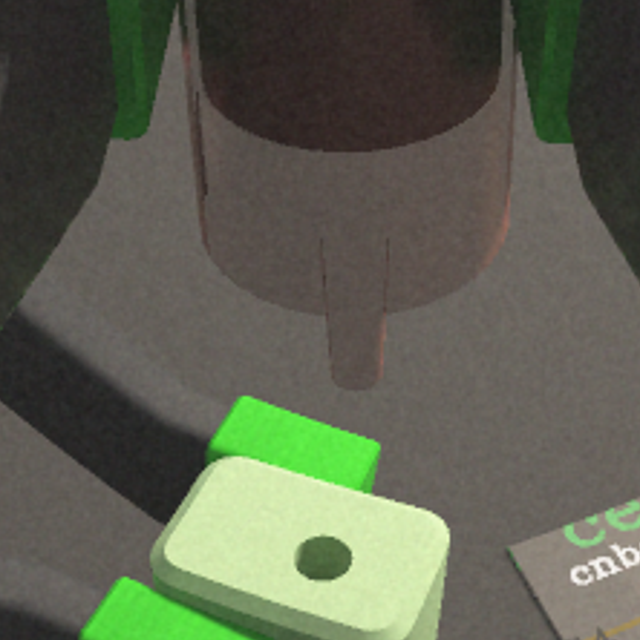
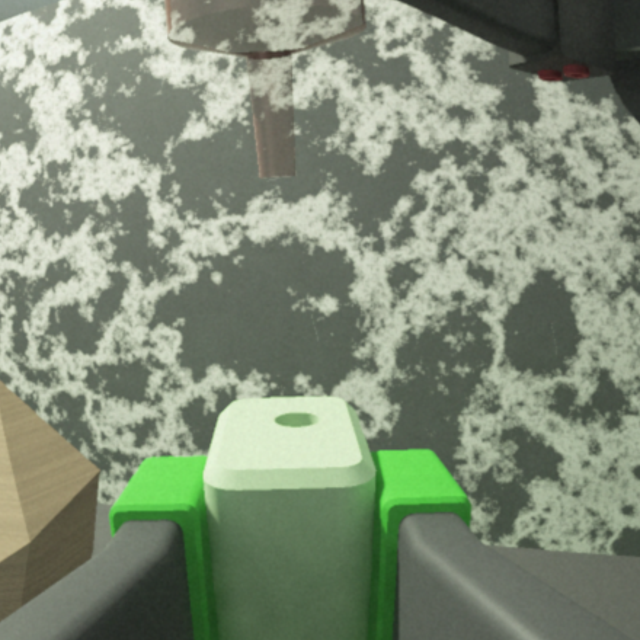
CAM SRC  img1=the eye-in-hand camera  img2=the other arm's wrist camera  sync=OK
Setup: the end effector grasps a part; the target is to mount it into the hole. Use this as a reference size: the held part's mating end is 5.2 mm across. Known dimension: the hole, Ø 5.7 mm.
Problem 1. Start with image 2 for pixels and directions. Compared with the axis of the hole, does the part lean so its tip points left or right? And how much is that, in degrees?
right, 2 degrees
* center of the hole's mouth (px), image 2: [296, 419]
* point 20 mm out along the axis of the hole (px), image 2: [292, 254]
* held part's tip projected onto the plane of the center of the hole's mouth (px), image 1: [352, 556]
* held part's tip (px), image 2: [277, 176]
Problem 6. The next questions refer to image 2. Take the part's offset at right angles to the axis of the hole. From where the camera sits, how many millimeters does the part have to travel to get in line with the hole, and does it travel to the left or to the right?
1.3 mm, to the right
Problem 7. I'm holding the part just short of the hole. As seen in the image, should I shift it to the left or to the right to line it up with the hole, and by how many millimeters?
To the right, 1.3 mm
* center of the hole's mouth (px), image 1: [322, 558]
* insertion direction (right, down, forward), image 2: [0.04, 0.92, 0.40]
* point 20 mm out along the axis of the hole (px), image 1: [322, 441]
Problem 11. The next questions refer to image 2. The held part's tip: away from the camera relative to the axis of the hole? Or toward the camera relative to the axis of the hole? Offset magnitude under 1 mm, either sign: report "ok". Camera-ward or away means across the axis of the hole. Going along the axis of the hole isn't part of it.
away
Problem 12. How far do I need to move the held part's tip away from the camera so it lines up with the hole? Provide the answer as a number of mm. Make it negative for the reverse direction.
-2.5
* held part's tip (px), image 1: [356, 373]
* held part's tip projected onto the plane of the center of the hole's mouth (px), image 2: [286, 413]
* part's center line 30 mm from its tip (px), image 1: [351, 77]
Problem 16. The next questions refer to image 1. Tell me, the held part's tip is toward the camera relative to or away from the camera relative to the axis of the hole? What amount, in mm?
away, 0.3 mm
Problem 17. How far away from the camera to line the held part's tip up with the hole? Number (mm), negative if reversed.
-0.3
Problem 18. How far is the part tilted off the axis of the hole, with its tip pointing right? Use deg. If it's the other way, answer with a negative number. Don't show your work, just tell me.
1
